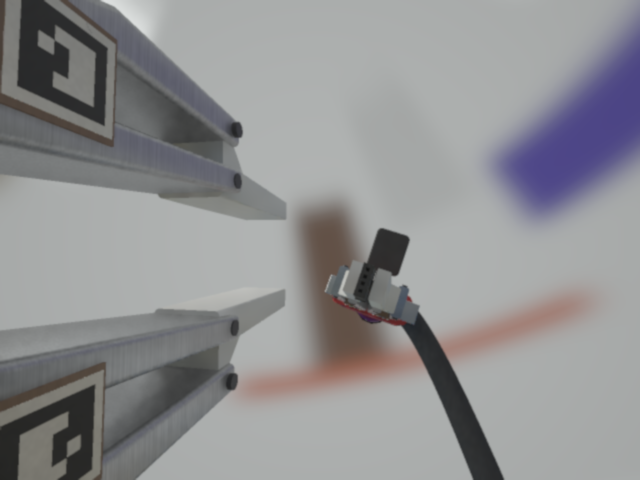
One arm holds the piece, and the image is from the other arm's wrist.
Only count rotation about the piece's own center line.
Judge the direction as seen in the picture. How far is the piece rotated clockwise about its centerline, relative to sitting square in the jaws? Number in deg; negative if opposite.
0
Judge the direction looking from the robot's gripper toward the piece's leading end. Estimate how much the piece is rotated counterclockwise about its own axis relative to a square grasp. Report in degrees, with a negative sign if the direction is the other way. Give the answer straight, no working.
0
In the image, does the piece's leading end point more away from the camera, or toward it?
toward
